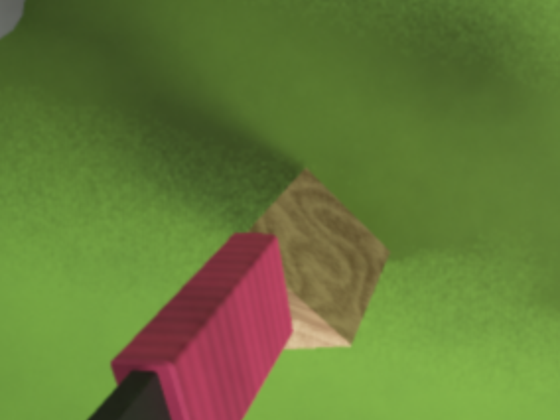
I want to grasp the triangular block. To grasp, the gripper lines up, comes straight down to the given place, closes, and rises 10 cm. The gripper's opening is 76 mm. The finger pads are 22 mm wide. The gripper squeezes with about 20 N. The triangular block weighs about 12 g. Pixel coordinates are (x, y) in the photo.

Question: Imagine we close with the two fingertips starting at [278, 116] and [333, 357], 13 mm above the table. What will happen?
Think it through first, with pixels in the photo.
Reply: Way in: clear.
The fingers overlap it by 27 mm from their tips.
Width at the pads: 29 mm
Once gripped, the pads press on it head-on.
Weight: about 12 g
Center of mass: [299, 266], 3 mm horizontally from the middle of where it's gripped
The pads can hold that.
Answer: It's held firmly, and lifts cleanly.
